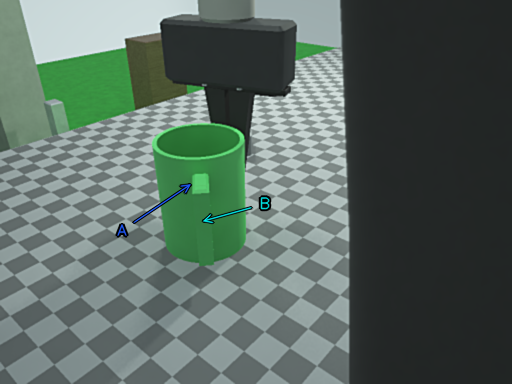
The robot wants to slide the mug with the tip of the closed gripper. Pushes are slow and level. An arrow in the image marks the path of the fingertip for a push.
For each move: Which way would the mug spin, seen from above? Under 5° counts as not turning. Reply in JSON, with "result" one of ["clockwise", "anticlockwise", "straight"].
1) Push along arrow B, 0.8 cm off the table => {"result": "anticlockwise"}
